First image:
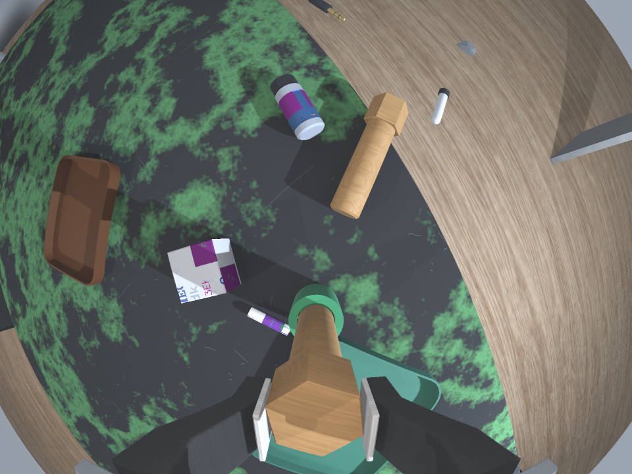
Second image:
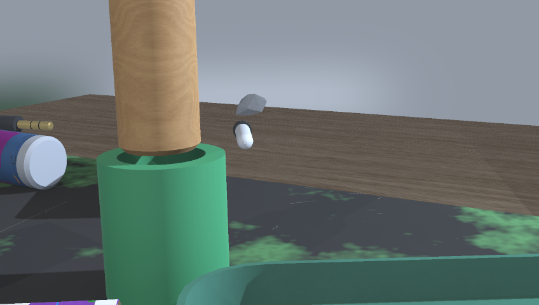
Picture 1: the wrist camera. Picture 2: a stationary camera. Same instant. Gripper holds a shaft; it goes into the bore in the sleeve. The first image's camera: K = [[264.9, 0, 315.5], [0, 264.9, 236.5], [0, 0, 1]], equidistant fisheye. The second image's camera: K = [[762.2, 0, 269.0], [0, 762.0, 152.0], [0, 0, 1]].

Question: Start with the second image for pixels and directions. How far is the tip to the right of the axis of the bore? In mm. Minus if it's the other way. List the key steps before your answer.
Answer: Tip at (160, 148), bore at (161, 154)
Gap along the axis ≈ 2.1 mm
Pushed straight in, it lands at (160, 154)
Its miss has a component of 1.0 px to the left
Scale that way ≈ 2.9 px/mm
Offset = 1.0 / 2.9 = 0.3 mm
=> -0.3
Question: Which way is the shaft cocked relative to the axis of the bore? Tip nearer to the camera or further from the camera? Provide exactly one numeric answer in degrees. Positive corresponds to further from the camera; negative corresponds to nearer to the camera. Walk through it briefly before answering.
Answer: If it were straight, the shaft would be seen about 78° from end-on
It's seen about 78° from end-on
Its back end leans 78 - 78 = 0°
=> 0
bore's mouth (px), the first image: (316, 321)
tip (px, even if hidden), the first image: (316, 321)
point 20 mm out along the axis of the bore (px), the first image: (316, 329)
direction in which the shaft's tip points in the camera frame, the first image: [0.00, 0.00, 1.00]
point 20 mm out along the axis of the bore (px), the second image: (158, 97)
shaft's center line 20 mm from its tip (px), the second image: (156, 91)
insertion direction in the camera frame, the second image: [0.02, 0.98, 0.21]
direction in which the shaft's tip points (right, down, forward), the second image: [0.02, 0.98, 0.21]
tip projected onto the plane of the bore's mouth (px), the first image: (316, 320)
